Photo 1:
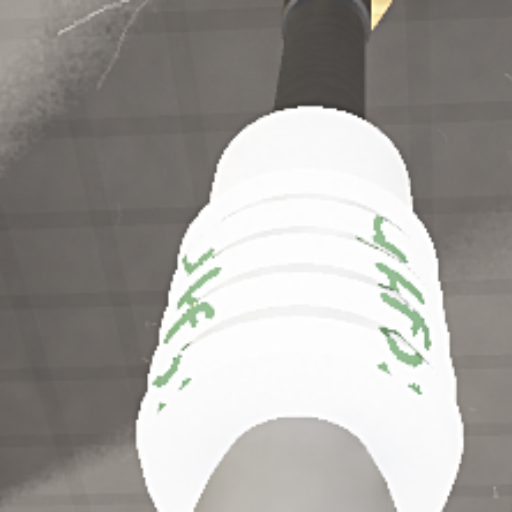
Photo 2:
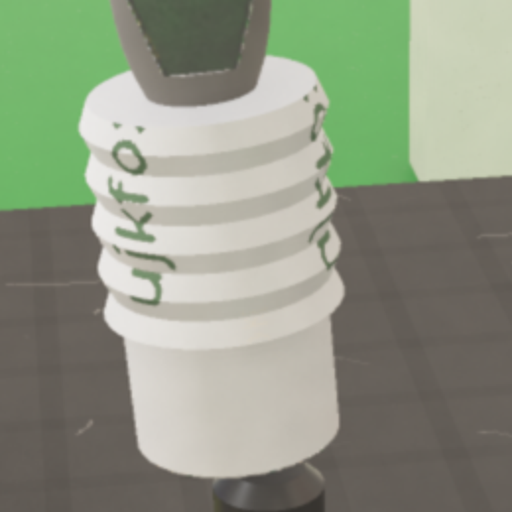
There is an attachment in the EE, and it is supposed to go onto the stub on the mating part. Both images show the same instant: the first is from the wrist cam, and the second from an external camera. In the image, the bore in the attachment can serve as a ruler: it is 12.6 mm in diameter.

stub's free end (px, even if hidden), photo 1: [313, 191]
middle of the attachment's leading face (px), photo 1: [312, 192]
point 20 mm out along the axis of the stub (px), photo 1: [303, 317]
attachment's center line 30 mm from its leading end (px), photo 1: [302, 398]
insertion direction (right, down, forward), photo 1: [0.02, -0.49, 0.87]
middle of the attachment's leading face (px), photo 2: [238, 432]
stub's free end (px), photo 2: [267, 467]
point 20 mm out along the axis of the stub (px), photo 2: [263, 292]
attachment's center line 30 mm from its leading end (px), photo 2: [208, 160]
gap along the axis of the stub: 4.2 mm
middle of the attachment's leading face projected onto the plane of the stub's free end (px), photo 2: [239, 468]
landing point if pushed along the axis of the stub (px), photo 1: [313, 169]
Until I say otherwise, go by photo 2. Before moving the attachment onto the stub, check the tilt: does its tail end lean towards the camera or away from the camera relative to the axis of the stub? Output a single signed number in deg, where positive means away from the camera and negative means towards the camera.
1
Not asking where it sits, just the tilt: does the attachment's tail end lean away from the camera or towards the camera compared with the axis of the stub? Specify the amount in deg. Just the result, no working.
away, 1 degree
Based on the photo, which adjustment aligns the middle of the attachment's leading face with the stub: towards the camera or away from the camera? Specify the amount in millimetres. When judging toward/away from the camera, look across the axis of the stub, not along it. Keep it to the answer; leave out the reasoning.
0.0 mm
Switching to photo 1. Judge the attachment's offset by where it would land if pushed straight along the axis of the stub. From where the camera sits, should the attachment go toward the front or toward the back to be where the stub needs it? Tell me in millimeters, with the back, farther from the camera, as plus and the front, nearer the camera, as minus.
+3.0 mm
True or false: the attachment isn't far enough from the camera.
True
